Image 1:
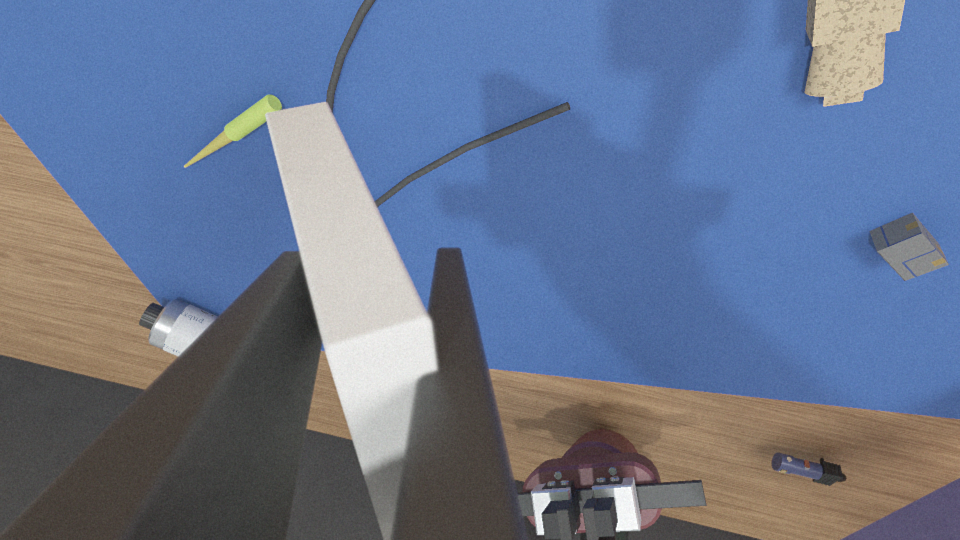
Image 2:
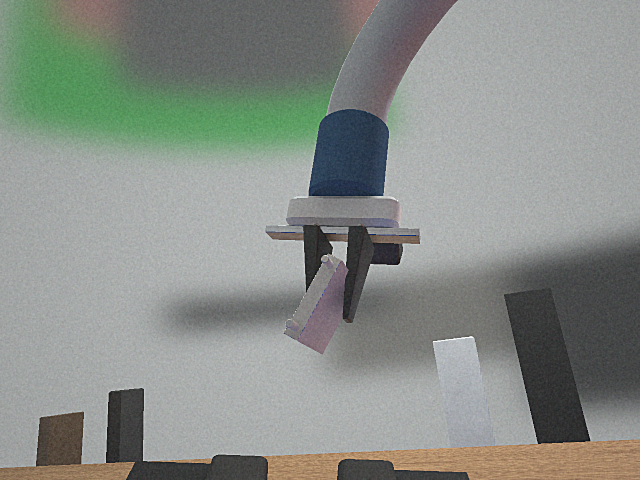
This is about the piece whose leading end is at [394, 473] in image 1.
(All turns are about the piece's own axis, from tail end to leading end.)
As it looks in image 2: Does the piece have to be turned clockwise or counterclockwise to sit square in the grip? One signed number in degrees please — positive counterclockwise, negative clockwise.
22

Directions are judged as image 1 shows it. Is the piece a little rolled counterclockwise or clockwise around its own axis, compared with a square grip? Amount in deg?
22 deg counterclockwise

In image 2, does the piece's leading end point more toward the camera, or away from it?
Toward

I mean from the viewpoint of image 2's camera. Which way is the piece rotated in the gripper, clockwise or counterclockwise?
Clockwise

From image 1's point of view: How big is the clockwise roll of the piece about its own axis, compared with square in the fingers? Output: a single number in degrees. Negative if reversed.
-22
